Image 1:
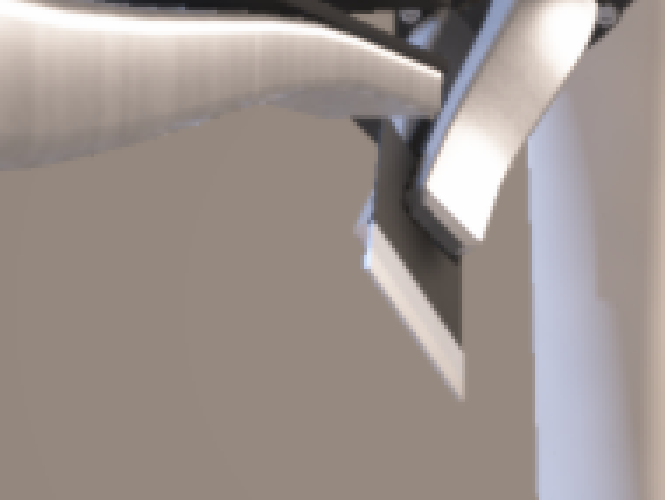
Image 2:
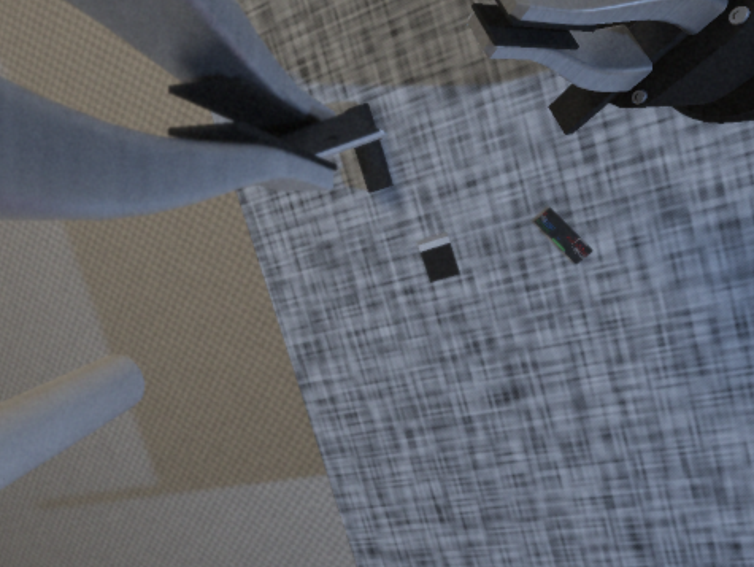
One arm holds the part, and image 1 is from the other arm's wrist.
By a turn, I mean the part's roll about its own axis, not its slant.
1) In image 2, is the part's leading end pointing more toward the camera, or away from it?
Away

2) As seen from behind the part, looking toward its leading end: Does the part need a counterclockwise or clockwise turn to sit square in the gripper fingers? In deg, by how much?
Clockwise, 17 degrees
